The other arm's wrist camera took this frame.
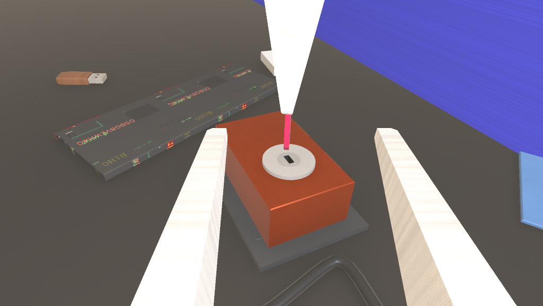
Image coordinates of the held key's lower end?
x=286, y=148
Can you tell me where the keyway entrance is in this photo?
x=288, y=159
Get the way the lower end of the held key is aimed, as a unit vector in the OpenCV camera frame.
[-0.02, 0.81, 0.59]
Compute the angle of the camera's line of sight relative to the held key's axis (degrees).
55°
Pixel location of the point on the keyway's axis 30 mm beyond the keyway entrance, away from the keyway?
x=293, y=107
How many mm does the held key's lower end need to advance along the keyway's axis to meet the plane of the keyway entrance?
5.5 mm
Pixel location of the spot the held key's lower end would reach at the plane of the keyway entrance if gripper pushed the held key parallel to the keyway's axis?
x=285, y=157
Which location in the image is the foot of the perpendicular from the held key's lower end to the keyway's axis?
x=289, y=150
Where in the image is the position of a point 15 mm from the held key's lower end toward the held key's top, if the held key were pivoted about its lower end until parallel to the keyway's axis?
x=288, y=123
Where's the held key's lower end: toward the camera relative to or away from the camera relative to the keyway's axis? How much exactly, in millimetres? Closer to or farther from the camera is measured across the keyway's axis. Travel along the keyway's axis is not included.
Away, 1.4 mm
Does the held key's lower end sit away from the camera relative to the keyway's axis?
Yes
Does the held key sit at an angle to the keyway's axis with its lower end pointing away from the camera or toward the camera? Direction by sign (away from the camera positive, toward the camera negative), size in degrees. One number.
-1
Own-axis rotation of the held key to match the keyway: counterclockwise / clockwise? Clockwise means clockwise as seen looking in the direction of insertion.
Counterclockwise
